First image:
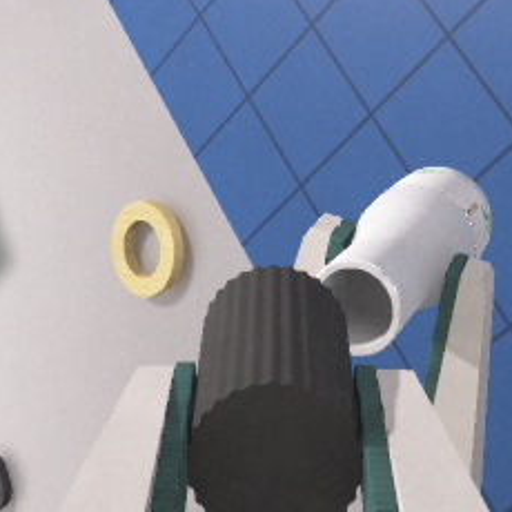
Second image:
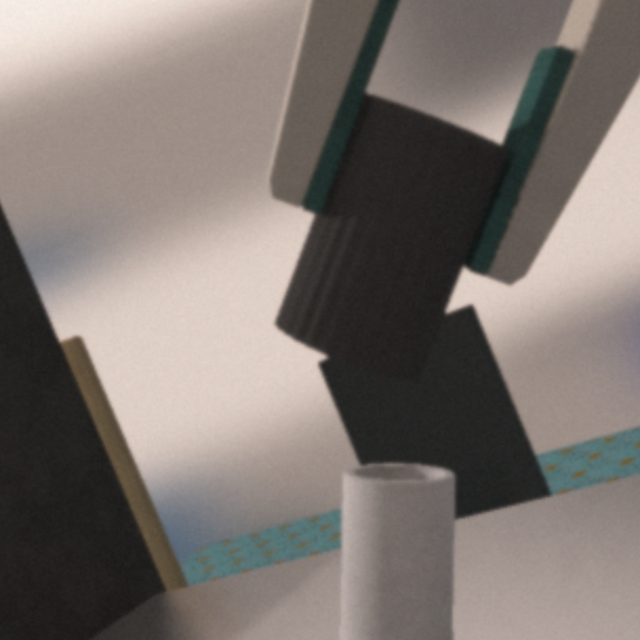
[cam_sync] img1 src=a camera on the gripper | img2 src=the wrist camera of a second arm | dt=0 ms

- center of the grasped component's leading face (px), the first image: x=275, y=332
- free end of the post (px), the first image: x=353, y=307
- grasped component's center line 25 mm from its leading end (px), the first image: x=274, y=452
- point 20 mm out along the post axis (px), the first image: x=309, y=354
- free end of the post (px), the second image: x=399, y=472
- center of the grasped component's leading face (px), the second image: x=347, y=349
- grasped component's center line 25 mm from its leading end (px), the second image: x=428, y=138
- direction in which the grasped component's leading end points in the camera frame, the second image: [-0.36, 0.92, 0.13]
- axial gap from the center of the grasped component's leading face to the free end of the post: 1.4 cm
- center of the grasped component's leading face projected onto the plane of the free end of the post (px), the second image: x=345, y=473
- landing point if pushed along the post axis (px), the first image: x=309, y=302
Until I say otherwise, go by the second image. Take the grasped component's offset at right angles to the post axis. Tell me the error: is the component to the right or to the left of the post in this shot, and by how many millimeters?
To the left, 6 millimeters
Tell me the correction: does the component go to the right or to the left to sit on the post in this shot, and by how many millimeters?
To the right, 6 millimeters
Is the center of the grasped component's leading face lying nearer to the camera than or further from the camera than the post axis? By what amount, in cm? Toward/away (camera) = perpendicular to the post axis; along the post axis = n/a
nearer, 0.1 cm
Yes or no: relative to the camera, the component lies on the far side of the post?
No
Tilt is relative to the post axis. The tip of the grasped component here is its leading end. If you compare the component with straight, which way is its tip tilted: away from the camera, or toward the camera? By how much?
Away from the camera, 7 degrees
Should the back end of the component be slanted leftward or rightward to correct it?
It should be slanted leftward.
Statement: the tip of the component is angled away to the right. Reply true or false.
false
